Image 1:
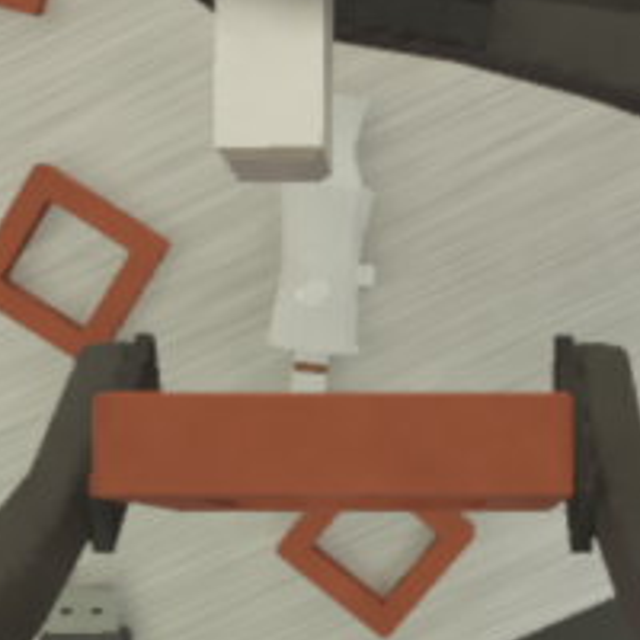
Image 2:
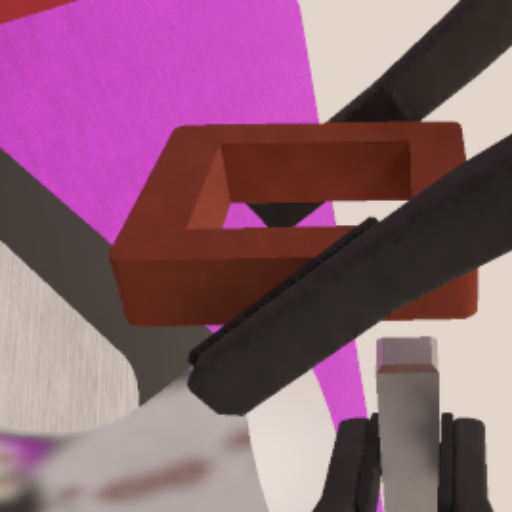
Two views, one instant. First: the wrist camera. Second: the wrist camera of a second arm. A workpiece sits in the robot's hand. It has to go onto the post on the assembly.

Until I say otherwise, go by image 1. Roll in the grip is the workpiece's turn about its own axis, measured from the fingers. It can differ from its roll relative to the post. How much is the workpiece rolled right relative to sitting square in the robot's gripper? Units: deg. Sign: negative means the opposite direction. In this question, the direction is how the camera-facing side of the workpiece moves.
-1
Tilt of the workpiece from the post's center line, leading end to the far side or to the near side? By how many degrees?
0°
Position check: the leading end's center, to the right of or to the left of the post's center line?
Right
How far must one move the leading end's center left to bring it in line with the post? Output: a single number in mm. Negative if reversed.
5.1
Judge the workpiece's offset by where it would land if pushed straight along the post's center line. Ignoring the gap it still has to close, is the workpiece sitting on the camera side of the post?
No
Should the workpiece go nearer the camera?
Yes
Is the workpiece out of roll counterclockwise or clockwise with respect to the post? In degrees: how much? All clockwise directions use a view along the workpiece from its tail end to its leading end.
0°
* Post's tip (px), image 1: (275, 171)
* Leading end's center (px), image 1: (350, 415)
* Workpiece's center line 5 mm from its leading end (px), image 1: (350, 488)
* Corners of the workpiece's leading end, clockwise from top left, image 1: (88, 392), (574, 391), (549, 433), (181, 433)
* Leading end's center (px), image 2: (315, 243)
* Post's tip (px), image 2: (406, 350)
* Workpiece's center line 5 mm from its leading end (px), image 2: (309, 192)
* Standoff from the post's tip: 14.8 mm
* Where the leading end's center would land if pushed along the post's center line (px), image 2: (329, 374)
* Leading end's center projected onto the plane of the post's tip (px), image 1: (351, 202)
